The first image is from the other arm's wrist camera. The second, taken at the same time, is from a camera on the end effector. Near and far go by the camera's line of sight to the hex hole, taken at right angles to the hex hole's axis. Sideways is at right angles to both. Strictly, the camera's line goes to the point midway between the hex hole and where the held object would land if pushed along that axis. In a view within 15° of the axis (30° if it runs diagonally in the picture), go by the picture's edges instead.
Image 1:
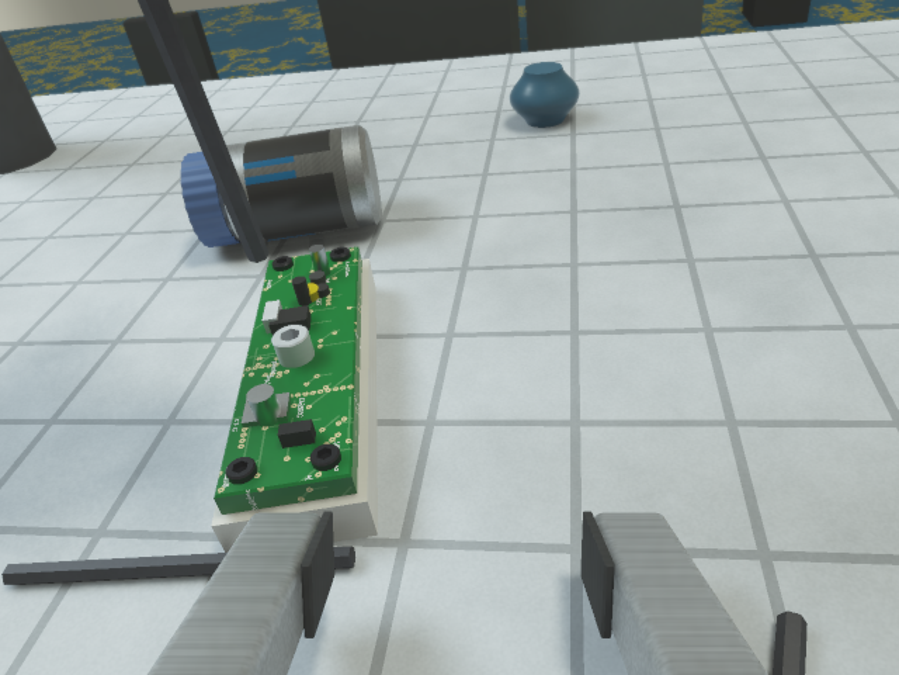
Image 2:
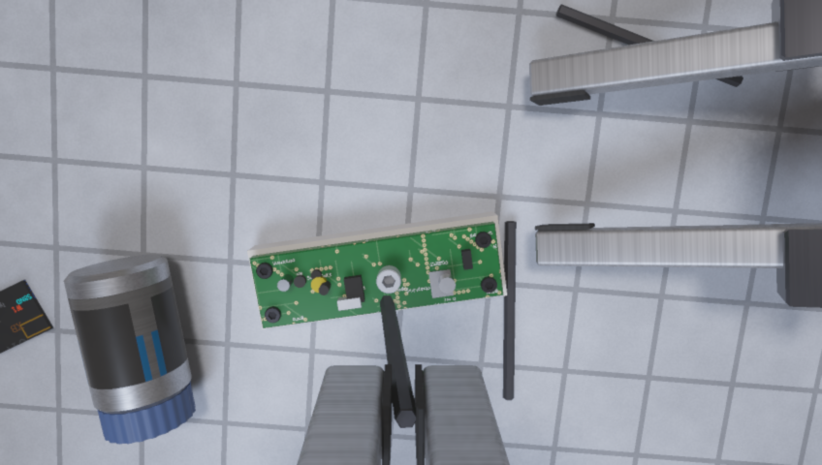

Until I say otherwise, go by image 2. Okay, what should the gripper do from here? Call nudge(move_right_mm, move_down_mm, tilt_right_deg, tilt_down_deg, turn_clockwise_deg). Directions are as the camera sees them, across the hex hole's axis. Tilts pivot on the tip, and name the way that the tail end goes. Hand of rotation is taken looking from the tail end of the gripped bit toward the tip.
nudge(0.0, -1.0, -5, -1, -8)
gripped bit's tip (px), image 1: (259, 257)
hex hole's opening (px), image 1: (289, 334)
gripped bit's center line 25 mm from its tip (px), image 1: (219, 160)
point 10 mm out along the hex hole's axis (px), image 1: (278, 302)
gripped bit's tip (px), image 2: (386, 301)
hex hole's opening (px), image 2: (388, 281)
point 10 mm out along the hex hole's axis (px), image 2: (387, 288)
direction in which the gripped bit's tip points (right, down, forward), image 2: [-0.08, -0.18, 0.98]
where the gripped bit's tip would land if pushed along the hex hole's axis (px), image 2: (388, 284)
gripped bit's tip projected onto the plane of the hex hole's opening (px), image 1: (285, 335)
